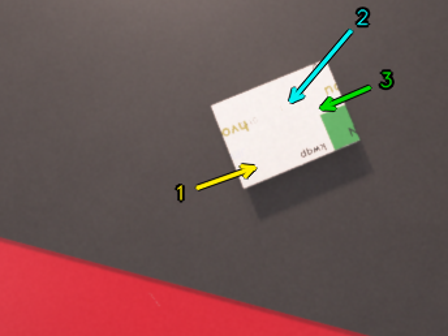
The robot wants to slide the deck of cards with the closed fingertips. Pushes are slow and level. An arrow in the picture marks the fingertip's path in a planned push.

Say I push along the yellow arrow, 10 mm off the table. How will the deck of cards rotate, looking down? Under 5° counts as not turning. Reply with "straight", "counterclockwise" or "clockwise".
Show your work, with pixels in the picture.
The push goes from (197, 187) to (253, 167).
In the picture, it goes mostly right.
The center of mass is at (285, 124).
The push's line passes below the center of mass.
Pushing right, below the center of mass, turns it counterclockwise.
Answer: counterclockwise
